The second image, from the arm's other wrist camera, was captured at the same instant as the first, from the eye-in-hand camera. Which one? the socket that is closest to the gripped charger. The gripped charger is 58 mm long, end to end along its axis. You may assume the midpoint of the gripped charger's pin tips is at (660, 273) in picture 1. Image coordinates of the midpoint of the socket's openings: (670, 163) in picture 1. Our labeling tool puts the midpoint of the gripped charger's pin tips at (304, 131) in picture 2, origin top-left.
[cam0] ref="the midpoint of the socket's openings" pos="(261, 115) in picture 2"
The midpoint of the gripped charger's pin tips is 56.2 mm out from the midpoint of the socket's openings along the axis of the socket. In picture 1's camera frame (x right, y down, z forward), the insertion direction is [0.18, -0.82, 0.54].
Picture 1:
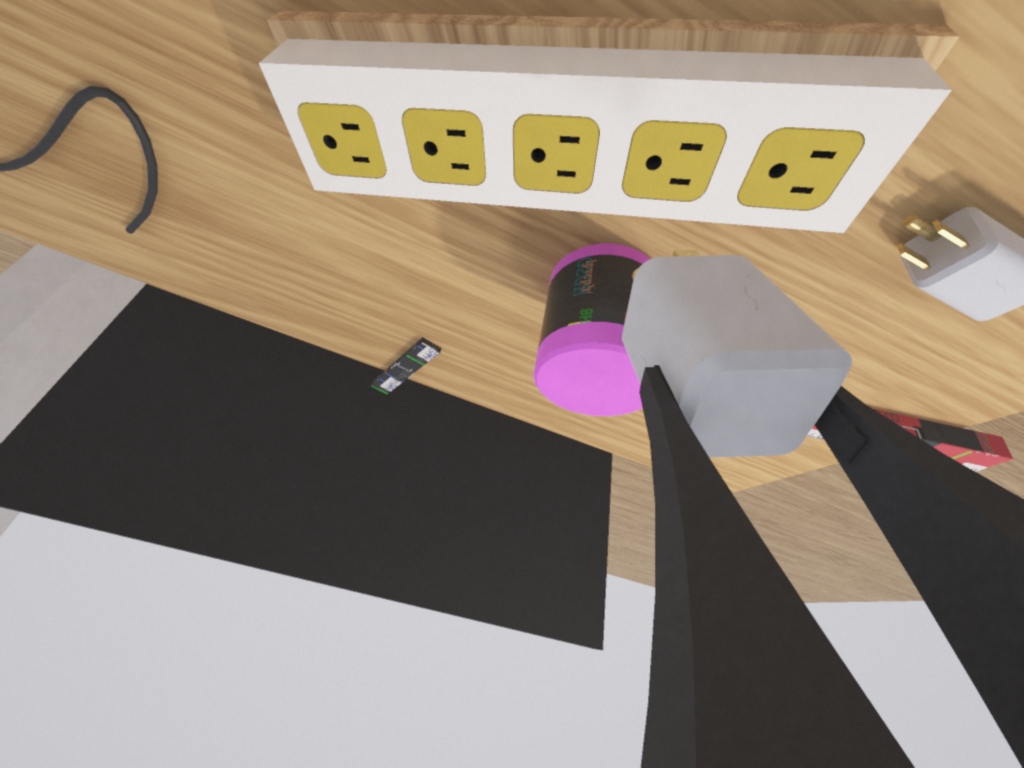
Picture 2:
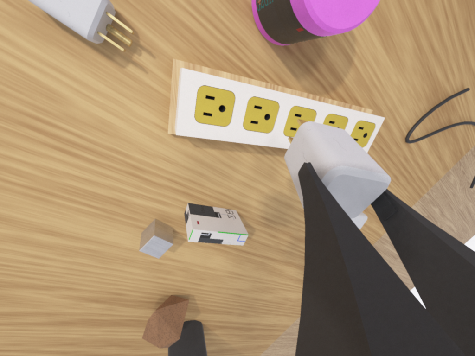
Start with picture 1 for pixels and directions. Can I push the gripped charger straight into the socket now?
Not yet. Swing the gripped charger's back end 16° to the left and 12° further from the camera, pivoting on its tip. Move the gripped charger 4.3 mm to the right. Then push it straight in.
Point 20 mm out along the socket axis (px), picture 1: (672, 196)
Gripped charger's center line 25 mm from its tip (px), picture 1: (692, 320)
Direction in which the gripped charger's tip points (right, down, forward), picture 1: [-0.03, -0.65, 0.76]
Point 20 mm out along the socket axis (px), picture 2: (272, 120)
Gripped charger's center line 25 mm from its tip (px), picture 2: (318, 153)
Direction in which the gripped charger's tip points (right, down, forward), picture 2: [-0.03, -0.65, 0.76]
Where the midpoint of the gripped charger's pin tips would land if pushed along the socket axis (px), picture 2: (265, 115)
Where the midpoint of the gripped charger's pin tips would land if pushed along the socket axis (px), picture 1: (657, 166)
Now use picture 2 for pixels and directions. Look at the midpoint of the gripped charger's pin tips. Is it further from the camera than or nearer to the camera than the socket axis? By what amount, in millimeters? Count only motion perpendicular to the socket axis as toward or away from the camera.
Further, 3.8 mm
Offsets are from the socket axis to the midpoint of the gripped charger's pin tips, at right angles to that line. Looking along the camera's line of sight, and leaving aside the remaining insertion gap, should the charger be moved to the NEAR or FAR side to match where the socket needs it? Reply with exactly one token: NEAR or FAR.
NEAR
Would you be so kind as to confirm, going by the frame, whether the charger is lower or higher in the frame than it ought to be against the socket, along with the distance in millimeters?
Higher, 2.0 mm
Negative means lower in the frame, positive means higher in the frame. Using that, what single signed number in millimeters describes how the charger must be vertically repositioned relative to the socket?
-2.0 mm
